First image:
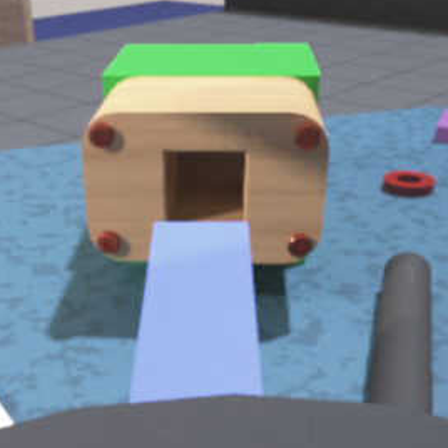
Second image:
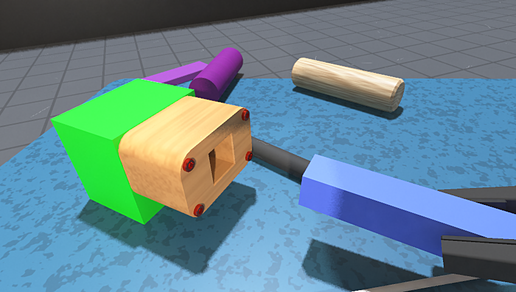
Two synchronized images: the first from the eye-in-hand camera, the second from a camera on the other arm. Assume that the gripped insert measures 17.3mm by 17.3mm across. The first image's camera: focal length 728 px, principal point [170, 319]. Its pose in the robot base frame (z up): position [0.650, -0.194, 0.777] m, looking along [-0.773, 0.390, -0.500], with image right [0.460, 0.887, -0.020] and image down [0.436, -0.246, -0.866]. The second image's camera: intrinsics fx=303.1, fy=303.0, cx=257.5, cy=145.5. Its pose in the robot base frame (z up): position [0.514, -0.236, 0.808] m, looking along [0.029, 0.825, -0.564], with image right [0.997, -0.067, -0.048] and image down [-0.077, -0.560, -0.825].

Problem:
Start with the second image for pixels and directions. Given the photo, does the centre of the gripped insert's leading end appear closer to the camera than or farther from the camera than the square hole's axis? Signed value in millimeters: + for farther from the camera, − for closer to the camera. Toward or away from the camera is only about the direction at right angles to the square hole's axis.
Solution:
-0.7
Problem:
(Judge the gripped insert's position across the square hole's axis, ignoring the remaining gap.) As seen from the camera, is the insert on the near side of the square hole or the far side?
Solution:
near
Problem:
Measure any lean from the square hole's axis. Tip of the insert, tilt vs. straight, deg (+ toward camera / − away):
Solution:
5°
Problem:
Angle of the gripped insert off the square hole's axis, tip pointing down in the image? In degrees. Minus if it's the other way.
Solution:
-2
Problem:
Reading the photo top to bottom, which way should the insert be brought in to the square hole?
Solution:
Toward the bottom
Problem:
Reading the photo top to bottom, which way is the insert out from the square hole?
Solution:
Toward the top
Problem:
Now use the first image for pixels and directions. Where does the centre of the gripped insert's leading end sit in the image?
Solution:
[200, 262]
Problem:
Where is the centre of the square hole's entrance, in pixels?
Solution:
[205, 191]
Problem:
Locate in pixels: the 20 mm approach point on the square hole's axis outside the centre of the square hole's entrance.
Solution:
[201, 222]
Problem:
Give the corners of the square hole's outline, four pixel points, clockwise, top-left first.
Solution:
[164, 152], [246, 153], [243, 228], [166, 227]
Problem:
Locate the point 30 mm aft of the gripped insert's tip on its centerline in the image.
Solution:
[198, 357]
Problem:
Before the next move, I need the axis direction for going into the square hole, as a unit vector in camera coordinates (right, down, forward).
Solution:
[0.09, -0.50, 0.86]
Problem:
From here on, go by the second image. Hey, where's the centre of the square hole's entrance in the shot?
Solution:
[223, 159]
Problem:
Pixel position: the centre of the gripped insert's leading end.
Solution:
[306, 178]
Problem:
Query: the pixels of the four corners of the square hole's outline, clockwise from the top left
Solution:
[209, 154], [231, 134], [234, 163], [214, 184]
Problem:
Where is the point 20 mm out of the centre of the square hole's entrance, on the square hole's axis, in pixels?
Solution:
[256, 169]
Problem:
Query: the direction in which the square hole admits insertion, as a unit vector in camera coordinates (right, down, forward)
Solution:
[-0.88, -0.24, 0.42]
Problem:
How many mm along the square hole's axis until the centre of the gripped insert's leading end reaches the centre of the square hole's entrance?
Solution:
45.9 mm
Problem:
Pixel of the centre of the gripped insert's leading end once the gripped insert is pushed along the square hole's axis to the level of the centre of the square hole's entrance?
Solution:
[223, 154]
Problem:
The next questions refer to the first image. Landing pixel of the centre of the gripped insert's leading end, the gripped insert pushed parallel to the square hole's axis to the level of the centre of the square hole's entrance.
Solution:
[210, 182]
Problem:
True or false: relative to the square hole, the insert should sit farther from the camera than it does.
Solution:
True
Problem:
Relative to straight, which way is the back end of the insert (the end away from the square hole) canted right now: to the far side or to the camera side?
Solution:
Far side
